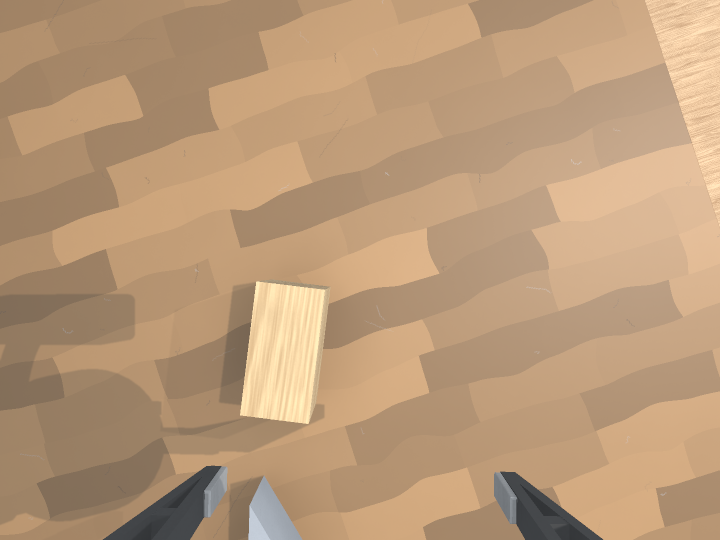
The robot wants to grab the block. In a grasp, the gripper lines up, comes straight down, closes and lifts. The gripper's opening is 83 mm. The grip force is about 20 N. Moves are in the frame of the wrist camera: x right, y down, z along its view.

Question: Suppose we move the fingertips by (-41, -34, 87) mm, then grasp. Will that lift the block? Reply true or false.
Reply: true

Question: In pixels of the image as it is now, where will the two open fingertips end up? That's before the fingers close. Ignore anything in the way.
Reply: (203, 329) and (361, 331)
